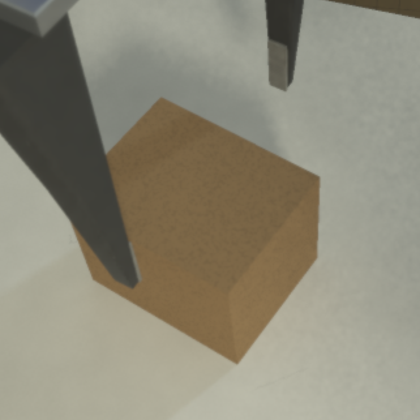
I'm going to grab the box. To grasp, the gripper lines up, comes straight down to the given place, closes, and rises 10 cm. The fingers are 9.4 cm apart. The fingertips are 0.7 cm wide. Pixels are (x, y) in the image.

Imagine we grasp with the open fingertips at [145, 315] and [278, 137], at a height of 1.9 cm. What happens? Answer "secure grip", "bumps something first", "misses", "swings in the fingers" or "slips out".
secure grip
